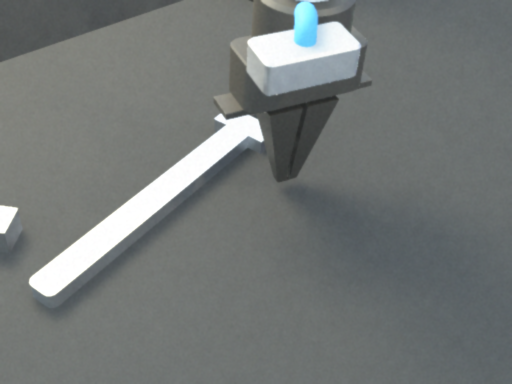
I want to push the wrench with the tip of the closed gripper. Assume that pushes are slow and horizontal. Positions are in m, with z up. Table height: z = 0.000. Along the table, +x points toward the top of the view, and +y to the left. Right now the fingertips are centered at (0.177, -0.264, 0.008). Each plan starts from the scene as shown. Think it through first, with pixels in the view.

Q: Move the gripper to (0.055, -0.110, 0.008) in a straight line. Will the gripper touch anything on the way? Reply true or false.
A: Path of the gripper's tip: (285, 178) to (70, 287)
Height above the table: 0.008 m to 0.008 m
After 0.163 m, a finger hits the wrench at (95, 260).
Answer: true

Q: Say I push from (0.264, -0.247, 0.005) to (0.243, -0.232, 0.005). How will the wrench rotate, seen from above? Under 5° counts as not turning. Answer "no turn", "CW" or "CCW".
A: Center of mass: (183, 179)
Path: (263, 116) to (247, 129)
The line of the push goes through the center of mass.
That leaves almost no lever to turn it.
Answer: no turn
